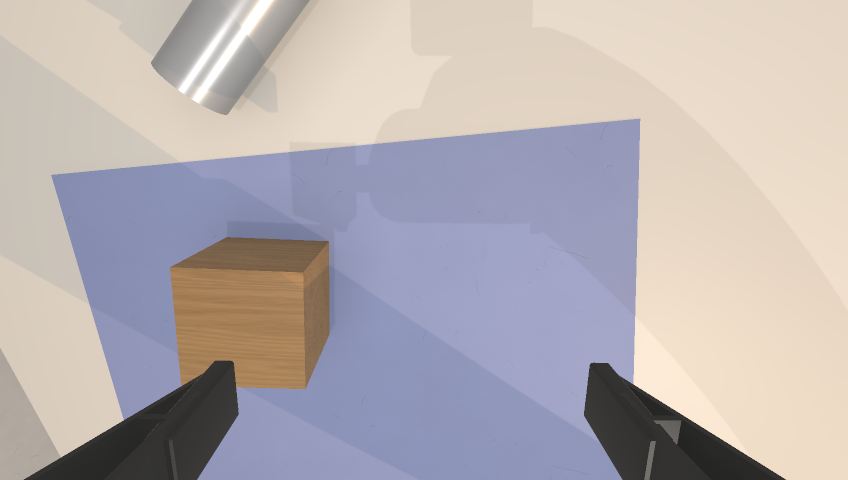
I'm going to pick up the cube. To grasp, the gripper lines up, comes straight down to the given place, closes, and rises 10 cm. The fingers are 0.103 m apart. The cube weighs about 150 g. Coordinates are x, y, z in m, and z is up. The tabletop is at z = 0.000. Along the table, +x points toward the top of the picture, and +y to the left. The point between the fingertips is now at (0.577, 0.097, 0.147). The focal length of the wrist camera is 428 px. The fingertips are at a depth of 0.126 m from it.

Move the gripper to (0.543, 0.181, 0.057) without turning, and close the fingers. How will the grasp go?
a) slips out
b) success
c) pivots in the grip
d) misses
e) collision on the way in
b

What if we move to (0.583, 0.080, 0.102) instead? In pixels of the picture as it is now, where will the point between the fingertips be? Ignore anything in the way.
(456, 309)

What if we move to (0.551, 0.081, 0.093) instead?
(452, 369)

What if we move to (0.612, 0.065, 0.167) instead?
(551, 301)

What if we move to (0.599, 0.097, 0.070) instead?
(413, 249)
